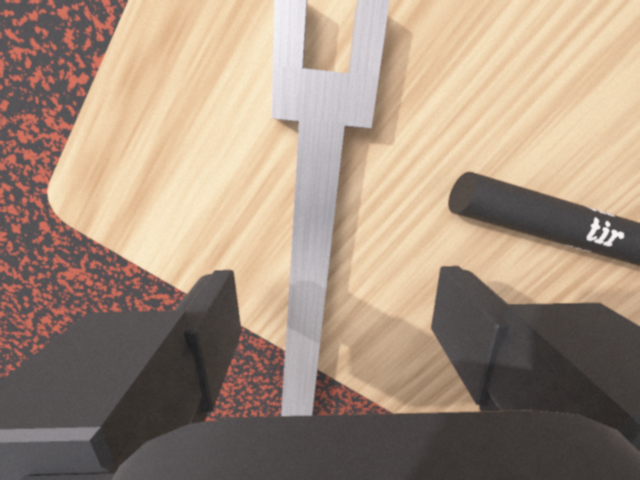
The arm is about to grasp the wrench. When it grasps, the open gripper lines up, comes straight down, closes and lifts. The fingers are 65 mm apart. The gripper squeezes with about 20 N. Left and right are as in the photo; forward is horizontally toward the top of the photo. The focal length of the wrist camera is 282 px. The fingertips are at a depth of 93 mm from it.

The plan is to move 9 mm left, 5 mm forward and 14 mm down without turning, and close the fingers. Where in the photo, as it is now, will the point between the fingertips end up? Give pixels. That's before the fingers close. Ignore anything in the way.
(310, 266)

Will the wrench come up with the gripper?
No.
